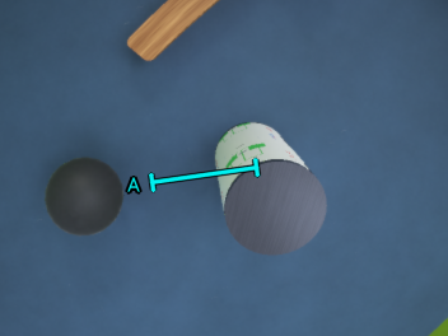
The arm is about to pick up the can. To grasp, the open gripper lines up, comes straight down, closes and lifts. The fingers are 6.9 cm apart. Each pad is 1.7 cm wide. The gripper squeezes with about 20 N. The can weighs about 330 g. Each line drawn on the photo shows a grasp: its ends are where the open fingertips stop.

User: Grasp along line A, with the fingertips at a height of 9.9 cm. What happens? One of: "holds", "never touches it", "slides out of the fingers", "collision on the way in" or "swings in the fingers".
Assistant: collision on the way in
